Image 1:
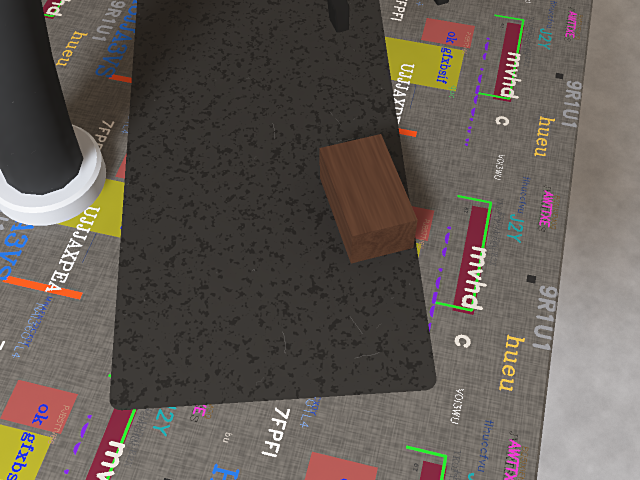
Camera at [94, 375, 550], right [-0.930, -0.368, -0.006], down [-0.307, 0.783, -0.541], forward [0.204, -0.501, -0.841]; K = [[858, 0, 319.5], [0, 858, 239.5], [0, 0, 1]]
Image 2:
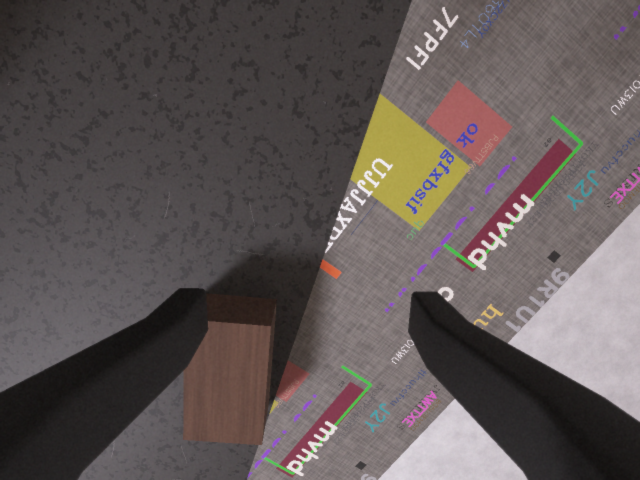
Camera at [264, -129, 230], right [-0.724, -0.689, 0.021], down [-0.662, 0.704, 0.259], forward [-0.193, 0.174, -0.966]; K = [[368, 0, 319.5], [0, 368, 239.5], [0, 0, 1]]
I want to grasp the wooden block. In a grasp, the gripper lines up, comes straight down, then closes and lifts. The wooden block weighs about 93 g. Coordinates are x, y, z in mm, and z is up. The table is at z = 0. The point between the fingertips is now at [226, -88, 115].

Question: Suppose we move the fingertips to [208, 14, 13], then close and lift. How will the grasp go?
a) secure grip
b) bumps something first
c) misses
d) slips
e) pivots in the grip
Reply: a
